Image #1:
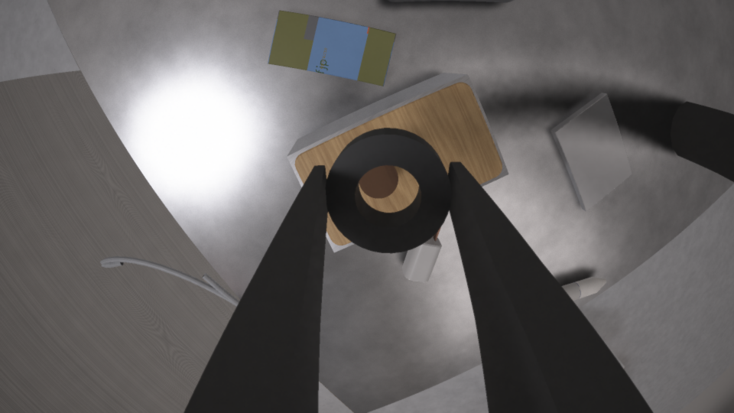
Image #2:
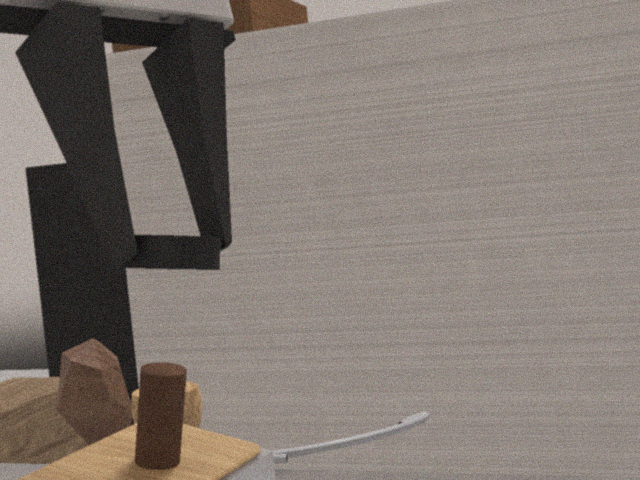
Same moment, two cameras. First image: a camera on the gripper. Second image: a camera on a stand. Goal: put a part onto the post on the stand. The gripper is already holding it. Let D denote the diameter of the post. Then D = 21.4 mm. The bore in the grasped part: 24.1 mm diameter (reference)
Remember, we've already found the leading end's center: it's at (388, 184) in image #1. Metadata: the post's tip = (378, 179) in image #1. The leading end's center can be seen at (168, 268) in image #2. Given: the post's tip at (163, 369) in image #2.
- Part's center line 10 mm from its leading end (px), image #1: (388, 193)
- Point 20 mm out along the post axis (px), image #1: (379, 184)
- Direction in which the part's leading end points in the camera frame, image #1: [0.08, -0.37, 0.93]
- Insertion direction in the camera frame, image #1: [0.02, -0.20, 0.98]
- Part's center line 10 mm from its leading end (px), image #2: (169, 246)
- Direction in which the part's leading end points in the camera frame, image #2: [-0.02, 1.00, -0.02]
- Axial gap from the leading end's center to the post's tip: 48.7 mm
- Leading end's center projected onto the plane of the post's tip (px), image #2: (161, 372)
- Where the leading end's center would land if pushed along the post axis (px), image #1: (385, 172)

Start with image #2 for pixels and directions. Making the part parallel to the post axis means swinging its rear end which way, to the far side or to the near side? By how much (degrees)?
11° to the near side

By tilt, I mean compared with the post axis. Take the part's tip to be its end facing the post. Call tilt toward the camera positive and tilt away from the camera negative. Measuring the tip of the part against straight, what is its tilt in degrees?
+11°

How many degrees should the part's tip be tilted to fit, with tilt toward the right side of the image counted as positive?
-3°

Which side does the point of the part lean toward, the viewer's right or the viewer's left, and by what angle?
The viewer's right, 3°

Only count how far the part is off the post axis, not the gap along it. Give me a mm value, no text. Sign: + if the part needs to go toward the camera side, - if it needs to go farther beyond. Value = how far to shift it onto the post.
-5.0

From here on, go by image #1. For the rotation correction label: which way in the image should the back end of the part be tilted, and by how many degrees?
Right, 4°

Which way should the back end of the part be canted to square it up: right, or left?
It should be canted right.
